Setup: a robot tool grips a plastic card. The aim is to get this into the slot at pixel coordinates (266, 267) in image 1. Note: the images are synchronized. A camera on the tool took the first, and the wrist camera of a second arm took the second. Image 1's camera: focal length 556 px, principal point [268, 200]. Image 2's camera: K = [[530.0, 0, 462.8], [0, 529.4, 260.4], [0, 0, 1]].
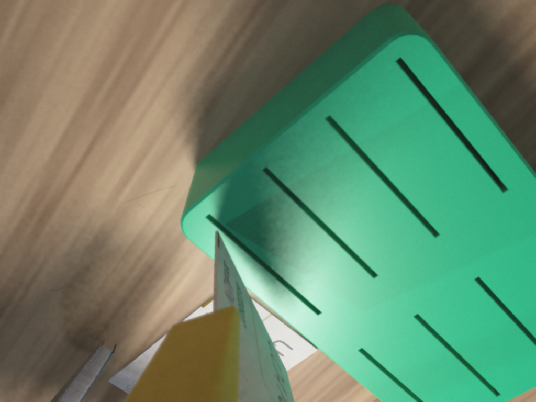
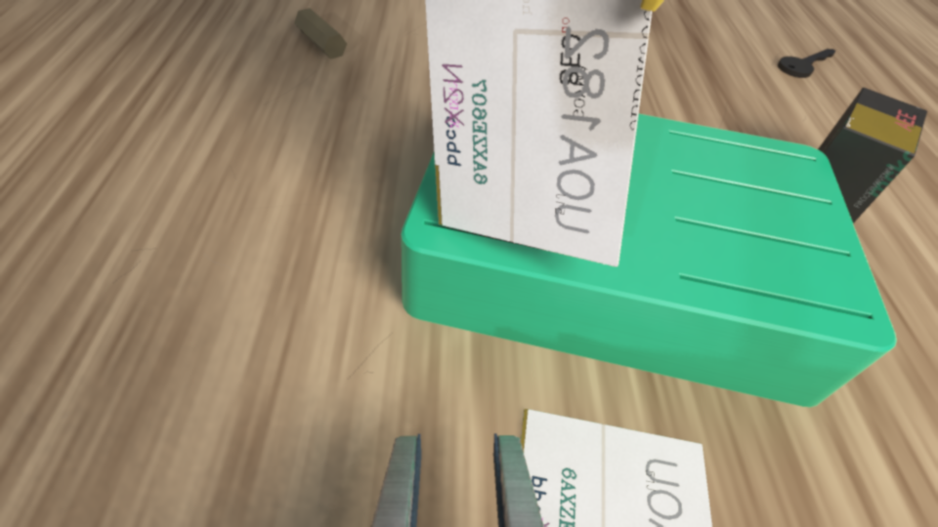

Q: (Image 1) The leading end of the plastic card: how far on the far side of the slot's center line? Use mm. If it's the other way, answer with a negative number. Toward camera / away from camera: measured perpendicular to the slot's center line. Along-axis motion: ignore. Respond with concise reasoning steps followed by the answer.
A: Image 1: tip at [251, 302], slot at [266, 267]
Image 2: tip at [521, 243], slot at [511, 240]
Let g be the gap along the axis, d the offset away from image 1's camera, and s the offset to the right in image 1
s ≈ -4.2 mm
In image 1 it looks 11.7 mm out along the axis: 0.61 g + 0.8 d + 0.01 s = 11.7
In image 2 it looks -0.3 mm out along the axis: 0.69 g - 0.52 d + 0.51 s = -0.3
Solving: g = 8.7 mm, d = 8.0 mm
So: +8.0

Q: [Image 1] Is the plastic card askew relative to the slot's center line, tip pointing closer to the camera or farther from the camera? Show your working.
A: If it were straight, the plastic card would be seen about 41° from end-on
It's seen about 21° from end-on
Its tail end leans 41 - 21 = 20° closer to the camera, so its tip points farther from the camera
So: farther

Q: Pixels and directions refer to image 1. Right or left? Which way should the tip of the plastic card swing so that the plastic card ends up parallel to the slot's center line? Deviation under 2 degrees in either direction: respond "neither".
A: right

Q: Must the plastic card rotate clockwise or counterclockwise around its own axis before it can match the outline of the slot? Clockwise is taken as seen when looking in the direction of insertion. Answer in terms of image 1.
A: counterclockwise

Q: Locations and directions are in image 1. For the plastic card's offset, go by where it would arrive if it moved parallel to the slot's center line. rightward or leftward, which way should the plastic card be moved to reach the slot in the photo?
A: rightward

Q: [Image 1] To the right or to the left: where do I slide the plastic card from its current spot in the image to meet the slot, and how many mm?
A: To the right, 4.2 mm
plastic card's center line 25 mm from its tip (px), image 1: [257, 335]
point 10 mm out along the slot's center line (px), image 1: [265, 286]
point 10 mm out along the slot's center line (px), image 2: [517, 216]
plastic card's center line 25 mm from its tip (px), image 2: [523, 156]
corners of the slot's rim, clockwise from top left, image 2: [426, 220], [599, 256], [599, 260], [425, 224]
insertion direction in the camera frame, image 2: [-0.08, 0.65, 0.76]
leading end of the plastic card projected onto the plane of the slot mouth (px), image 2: [516, 263]
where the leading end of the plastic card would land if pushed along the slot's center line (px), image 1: [253, 285]

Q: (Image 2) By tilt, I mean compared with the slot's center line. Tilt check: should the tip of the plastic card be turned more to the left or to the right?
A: left

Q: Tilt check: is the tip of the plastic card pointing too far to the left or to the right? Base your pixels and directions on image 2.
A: right
